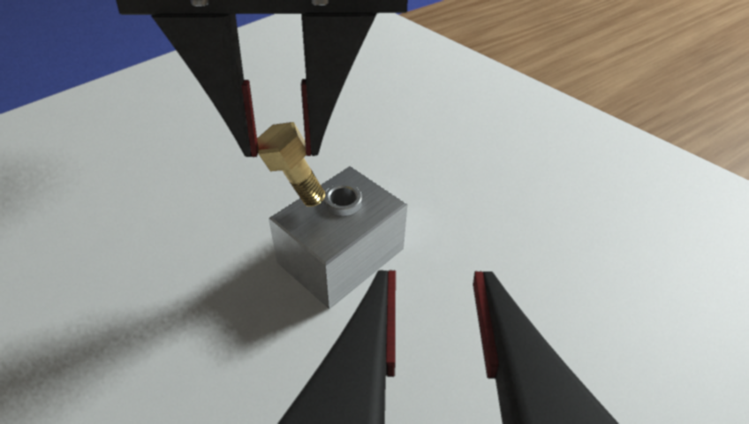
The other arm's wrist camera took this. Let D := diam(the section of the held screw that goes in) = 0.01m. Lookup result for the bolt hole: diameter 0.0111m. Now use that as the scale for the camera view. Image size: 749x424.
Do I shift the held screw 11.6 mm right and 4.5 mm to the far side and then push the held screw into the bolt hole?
Not yet. Swing the held screw's top 21 deg right, pivoting on its tip. Then make that move, and slide it straight in.
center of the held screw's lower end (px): (314, 198)
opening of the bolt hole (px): (342, 195)
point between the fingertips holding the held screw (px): (282, 154)
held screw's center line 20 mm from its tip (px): (292, 163)
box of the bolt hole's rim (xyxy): [329, 186, 356, 205]
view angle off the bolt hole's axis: 46 deg
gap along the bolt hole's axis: 4.0 mm
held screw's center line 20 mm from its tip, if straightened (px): (310, 160)
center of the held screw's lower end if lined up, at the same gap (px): (342, 188)
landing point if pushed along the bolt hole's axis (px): (315, 205)
